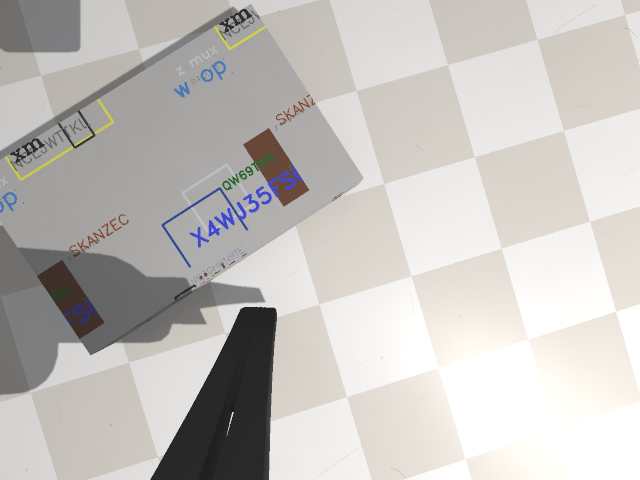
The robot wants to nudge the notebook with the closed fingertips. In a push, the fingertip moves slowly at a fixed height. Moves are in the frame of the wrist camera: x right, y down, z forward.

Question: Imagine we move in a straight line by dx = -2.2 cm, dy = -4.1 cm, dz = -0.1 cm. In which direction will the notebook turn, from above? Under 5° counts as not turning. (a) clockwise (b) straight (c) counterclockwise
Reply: b

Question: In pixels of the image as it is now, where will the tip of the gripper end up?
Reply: (210, 221)
